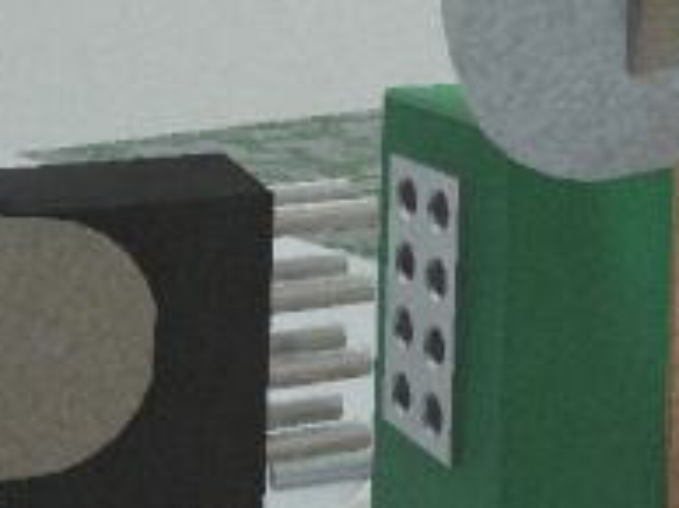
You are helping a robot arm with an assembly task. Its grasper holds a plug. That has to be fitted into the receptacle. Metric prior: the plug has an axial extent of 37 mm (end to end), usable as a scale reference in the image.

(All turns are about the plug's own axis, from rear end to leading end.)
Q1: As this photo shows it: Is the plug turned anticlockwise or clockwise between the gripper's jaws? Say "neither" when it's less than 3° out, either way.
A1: clockwise

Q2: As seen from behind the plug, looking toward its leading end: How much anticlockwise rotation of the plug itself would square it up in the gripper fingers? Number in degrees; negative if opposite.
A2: 17

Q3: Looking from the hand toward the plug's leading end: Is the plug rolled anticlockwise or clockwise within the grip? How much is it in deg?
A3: clockwise, 17°
